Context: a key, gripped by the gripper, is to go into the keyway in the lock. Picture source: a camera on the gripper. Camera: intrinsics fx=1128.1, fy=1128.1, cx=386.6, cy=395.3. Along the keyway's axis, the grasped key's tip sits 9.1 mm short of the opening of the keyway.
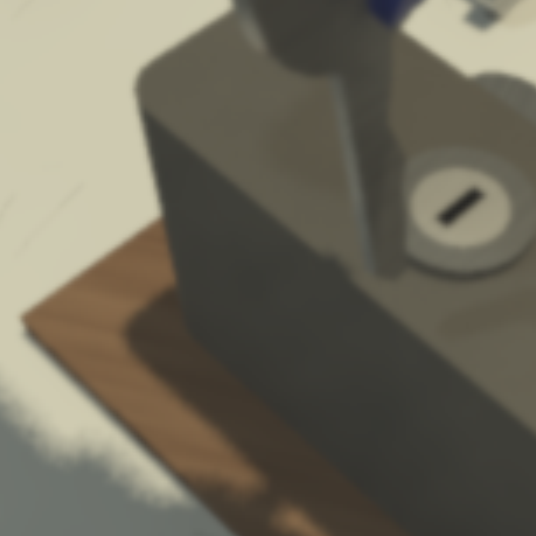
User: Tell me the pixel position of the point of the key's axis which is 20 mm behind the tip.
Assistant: (375, 143)
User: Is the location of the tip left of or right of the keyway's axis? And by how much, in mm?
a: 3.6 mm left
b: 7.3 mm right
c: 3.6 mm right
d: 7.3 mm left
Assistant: d
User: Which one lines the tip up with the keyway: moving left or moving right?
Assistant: Right
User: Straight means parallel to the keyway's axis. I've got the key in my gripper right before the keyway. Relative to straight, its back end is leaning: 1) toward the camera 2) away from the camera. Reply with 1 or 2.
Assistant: 2
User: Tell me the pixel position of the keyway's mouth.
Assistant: (460, 206)
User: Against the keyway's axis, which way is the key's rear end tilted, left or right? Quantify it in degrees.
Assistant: 9.2° left
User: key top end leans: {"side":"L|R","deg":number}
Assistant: {"side":"L","deg":9.2}
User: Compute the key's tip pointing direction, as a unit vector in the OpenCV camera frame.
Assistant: [0.11, 0.60, 0.79]
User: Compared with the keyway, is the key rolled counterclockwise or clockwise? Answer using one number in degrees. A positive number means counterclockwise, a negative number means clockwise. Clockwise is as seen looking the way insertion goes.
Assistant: 0.0
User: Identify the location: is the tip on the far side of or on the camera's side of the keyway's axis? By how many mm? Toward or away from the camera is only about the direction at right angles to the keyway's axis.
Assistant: 18.7 mm to the camera's side
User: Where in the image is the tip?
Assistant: (395, 272)
